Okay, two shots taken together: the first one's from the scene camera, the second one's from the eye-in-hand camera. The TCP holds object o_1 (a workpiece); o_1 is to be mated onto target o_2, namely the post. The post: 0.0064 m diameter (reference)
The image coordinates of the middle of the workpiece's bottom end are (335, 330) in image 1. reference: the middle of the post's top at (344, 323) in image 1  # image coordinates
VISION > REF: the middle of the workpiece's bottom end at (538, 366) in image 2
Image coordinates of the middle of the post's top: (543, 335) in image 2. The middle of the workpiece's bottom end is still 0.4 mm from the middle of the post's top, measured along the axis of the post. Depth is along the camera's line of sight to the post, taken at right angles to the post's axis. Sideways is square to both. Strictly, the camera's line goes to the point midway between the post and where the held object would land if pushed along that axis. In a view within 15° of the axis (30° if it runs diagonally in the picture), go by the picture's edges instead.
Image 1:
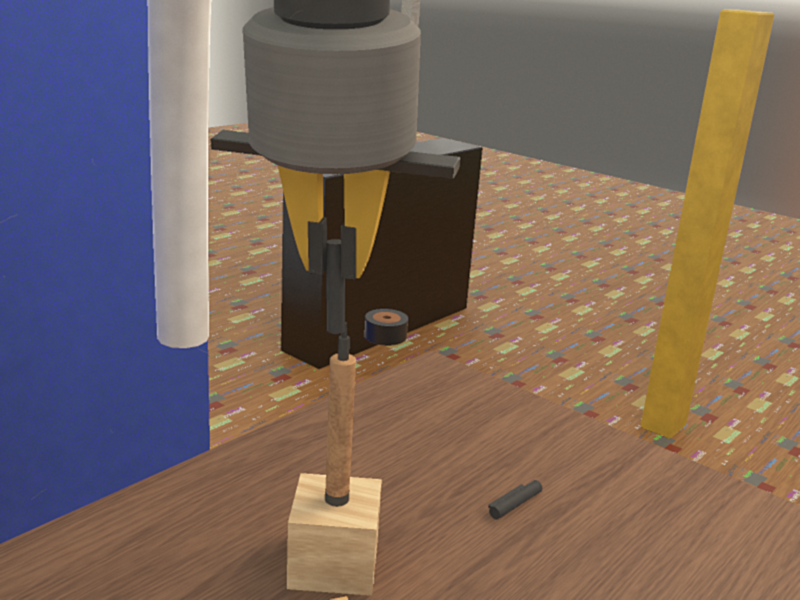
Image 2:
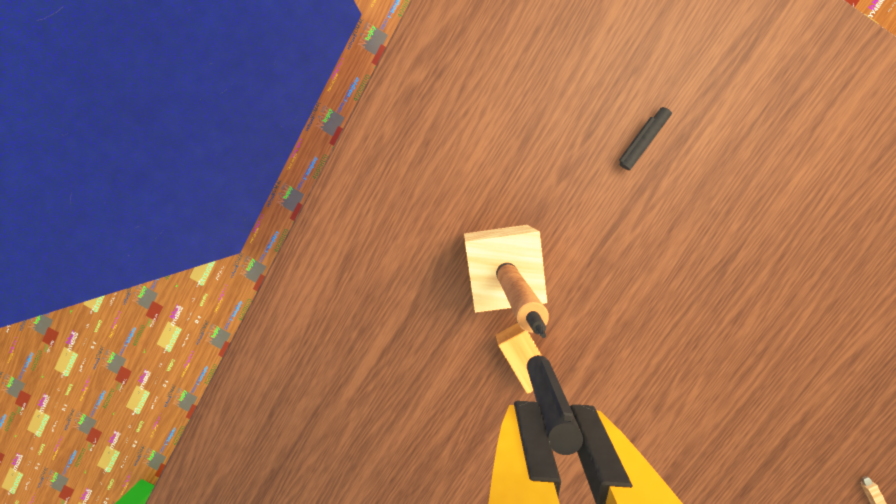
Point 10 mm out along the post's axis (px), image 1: (345, 305)
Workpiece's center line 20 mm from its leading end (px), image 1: (335, 294)
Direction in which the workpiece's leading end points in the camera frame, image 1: [-0.02, 0.94, 0.33]
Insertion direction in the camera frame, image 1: [-0.06, 0.93, 0.37]
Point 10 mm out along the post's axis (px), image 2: (549, 346)
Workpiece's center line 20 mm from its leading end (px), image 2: (547, 390)
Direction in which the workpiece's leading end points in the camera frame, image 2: [0.07, -0.13, 0.99]
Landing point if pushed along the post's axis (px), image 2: (538, 365)
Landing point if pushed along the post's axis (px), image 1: (335, 331)
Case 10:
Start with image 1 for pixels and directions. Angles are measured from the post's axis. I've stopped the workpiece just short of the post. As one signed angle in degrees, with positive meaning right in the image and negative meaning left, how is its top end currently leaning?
-2°
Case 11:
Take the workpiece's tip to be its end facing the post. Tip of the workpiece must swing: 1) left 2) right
1
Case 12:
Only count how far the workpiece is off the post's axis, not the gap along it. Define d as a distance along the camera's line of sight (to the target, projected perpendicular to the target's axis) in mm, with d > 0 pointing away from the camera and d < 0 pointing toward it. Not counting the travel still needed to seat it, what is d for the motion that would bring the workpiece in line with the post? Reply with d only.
11.7
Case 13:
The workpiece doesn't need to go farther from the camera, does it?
Yes, it does.
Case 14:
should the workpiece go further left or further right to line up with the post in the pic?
further right
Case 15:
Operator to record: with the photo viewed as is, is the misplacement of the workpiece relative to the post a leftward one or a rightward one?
Leftward
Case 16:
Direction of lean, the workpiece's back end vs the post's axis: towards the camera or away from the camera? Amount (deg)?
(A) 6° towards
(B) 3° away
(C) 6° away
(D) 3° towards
B
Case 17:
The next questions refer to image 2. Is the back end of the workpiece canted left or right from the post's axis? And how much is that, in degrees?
2° left
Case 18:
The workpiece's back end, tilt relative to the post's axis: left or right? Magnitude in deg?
2° left
